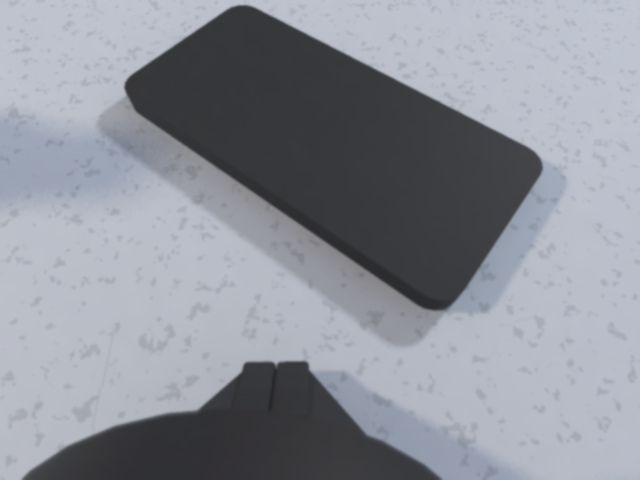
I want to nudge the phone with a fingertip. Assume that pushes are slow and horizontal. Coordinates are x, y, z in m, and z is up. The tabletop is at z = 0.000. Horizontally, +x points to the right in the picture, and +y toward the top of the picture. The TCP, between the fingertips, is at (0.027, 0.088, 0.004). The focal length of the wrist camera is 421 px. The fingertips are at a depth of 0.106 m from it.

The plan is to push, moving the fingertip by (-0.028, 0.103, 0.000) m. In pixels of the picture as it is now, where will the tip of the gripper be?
(215, 87)

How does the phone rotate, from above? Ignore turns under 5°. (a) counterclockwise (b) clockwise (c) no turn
b
